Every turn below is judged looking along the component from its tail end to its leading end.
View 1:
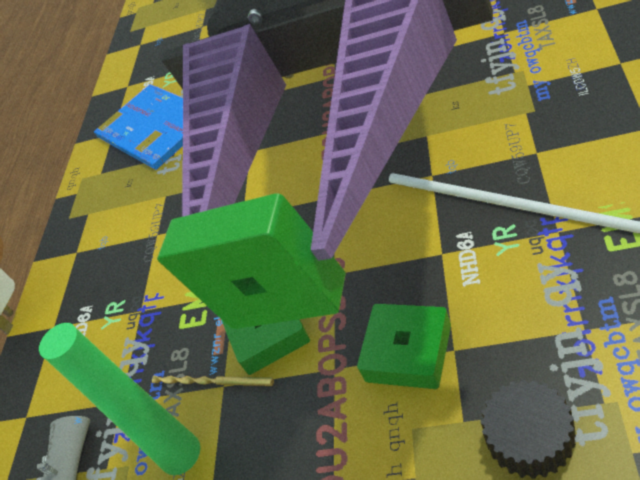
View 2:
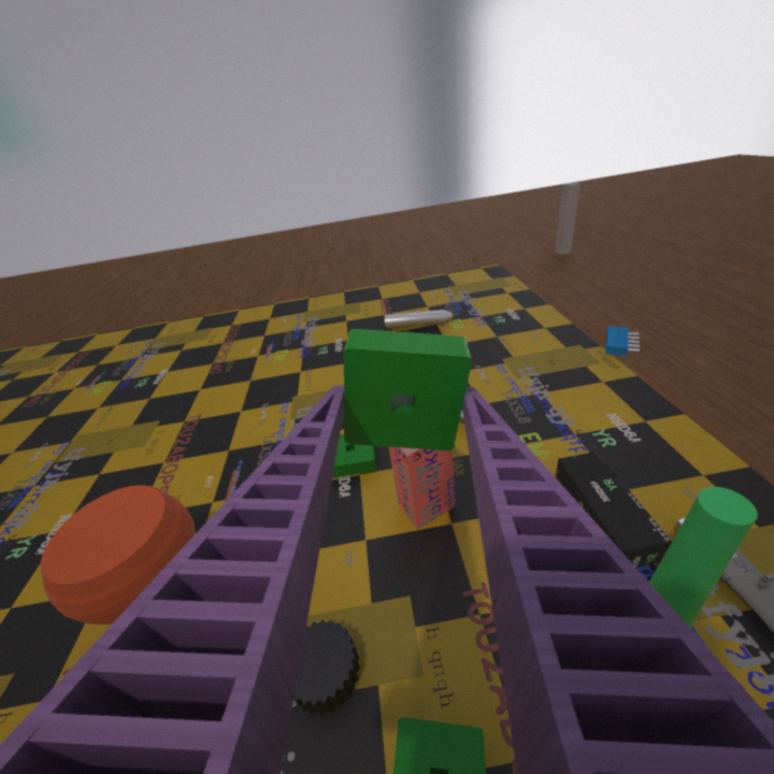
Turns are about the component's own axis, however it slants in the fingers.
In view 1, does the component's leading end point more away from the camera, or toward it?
toward
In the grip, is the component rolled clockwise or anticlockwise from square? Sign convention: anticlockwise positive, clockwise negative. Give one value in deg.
-4
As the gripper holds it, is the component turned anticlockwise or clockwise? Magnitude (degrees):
clockwise, 4°
